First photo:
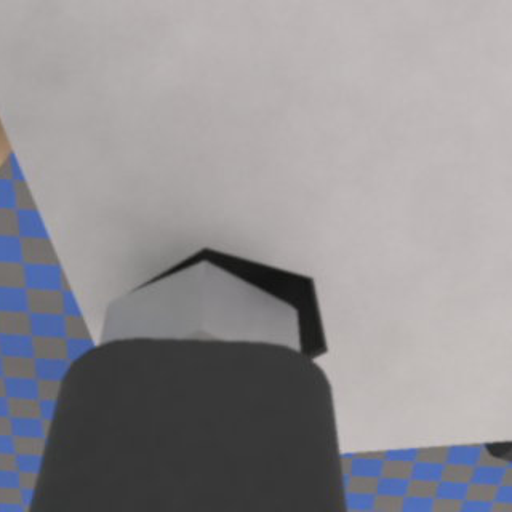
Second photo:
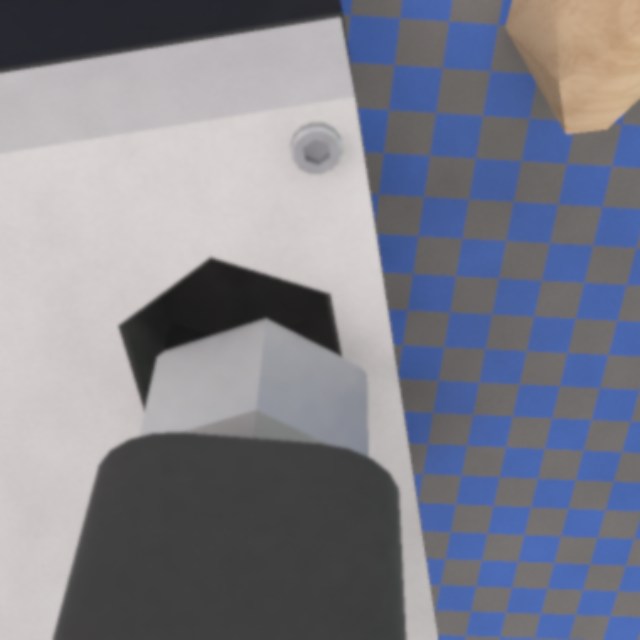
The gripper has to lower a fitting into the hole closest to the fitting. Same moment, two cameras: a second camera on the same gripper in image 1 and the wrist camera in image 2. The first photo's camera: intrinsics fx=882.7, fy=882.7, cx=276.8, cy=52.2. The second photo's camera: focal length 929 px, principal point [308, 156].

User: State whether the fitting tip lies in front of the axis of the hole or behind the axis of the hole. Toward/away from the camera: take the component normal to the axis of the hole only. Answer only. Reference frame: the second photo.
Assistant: Behind
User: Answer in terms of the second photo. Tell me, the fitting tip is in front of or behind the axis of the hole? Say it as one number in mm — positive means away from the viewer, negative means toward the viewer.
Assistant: 2.0
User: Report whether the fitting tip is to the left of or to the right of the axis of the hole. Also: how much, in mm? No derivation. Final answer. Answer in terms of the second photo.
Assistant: 3.6 mm right
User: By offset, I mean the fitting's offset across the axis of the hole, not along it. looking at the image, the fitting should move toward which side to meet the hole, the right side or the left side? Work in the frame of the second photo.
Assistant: the left side
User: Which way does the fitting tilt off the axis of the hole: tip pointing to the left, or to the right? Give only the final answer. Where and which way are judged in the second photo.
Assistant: Right
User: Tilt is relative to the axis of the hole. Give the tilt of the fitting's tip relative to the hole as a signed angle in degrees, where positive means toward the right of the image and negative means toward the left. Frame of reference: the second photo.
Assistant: +3°
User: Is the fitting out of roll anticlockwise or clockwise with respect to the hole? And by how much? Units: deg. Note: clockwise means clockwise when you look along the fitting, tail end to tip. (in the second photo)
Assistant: 14° clockwise
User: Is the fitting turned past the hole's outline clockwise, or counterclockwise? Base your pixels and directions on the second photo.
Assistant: clockwise
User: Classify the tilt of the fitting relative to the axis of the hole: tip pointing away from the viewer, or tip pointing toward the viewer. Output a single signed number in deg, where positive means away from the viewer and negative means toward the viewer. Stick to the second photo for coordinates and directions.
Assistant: -10
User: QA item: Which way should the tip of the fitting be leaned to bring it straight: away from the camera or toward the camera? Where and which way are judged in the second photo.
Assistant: The tip should be leaned 10° away from the camera.
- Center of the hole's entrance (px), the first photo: [227, 324]
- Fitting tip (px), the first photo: [200, 342]
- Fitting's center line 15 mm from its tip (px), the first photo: [196, 424]
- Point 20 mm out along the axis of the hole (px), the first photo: [216, 446]
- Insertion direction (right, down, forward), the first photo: [0.02, -0.55, 0.84]
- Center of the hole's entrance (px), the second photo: [235, 359]
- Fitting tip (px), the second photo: [260, 397]
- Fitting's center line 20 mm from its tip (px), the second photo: [246, 535]
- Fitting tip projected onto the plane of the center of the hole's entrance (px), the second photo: [261, 372]
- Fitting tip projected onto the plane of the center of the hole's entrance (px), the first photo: [204, 314]
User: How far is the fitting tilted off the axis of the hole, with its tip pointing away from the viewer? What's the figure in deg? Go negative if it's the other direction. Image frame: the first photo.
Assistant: 10
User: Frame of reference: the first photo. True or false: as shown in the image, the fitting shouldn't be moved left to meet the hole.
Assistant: True
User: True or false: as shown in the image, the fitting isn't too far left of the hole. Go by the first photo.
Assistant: False
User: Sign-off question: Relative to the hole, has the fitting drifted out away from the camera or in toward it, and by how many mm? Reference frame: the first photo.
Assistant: In toward the camera, 1.9 mm
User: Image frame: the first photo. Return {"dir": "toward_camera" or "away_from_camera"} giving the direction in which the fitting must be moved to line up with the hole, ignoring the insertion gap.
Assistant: {"dir": "away_from_camera"}
